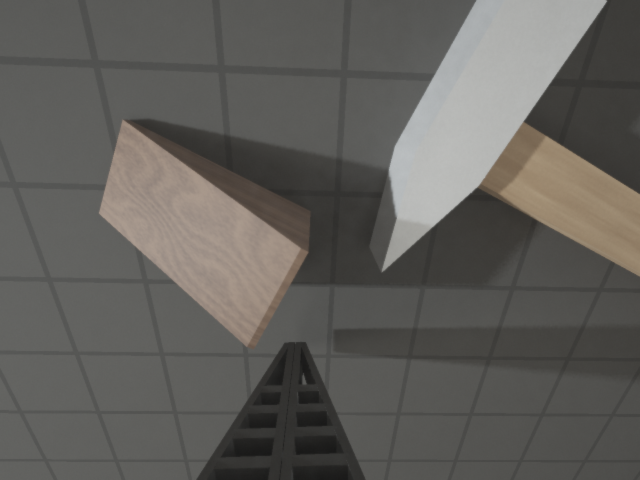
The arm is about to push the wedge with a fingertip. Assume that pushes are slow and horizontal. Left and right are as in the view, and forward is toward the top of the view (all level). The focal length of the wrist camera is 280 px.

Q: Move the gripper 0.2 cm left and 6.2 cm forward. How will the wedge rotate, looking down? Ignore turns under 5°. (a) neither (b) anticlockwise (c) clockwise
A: b
